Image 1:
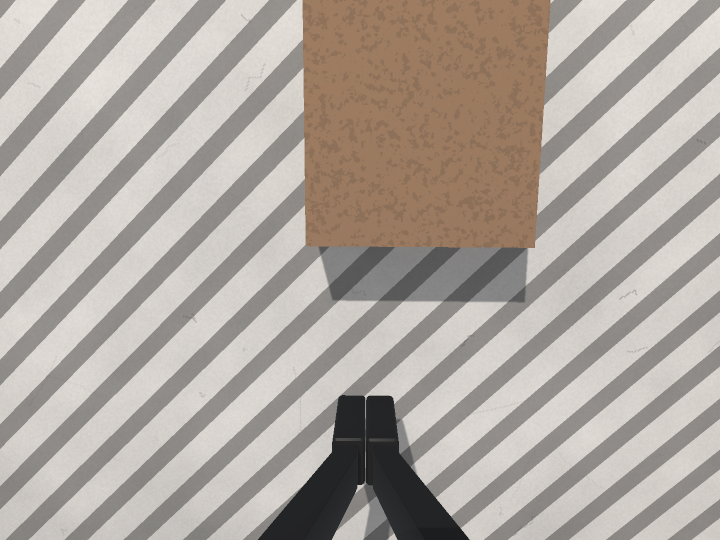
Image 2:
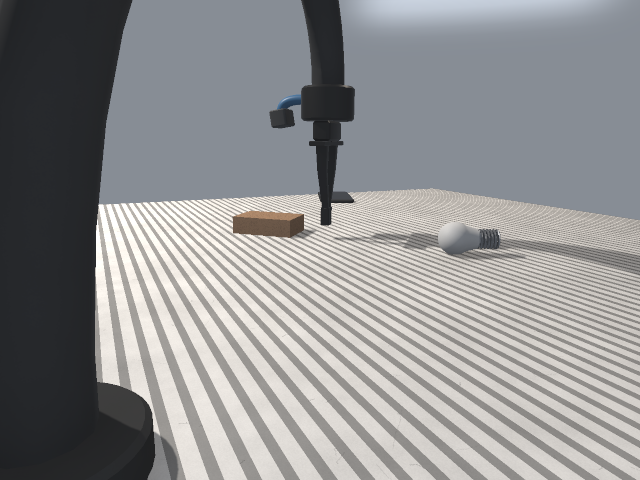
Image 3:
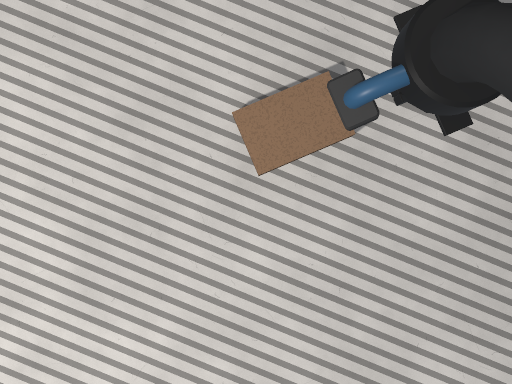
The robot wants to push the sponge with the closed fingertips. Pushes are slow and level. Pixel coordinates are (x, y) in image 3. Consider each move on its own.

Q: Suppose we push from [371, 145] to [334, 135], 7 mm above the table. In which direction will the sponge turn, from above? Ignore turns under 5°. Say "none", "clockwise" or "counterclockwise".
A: counterclockwise

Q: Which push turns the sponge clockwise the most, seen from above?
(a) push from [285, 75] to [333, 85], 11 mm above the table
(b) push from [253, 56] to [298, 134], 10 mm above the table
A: (a)

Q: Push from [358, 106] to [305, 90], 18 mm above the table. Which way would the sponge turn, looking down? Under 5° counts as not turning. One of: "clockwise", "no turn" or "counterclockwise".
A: counterclockwise

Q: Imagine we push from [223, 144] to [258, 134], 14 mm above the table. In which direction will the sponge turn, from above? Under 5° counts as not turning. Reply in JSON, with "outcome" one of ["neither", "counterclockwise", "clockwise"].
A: {"outcome": "neither"}

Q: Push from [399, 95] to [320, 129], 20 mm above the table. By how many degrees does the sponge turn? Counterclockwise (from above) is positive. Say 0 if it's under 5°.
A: -6

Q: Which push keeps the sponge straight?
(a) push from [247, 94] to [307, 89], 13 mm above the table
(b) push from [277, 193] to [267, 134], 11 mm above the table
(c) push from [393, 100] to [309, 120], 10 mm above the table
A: (c)
